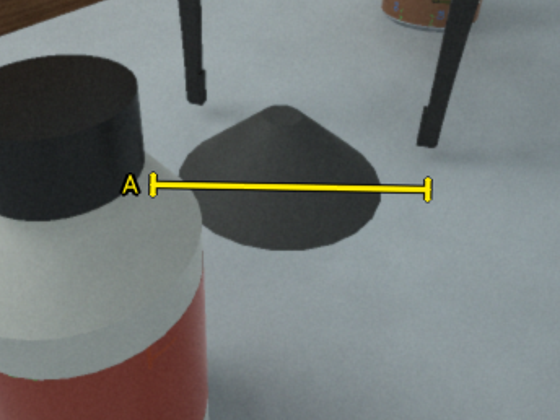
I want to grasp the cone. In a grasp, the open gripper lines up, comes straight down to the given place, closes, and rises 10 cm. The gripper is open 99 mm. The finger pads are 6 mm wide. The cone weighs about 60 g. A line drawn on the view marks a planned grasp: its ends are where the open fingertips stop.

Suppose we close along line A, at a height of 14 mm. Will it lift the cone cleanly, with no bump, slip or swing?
No
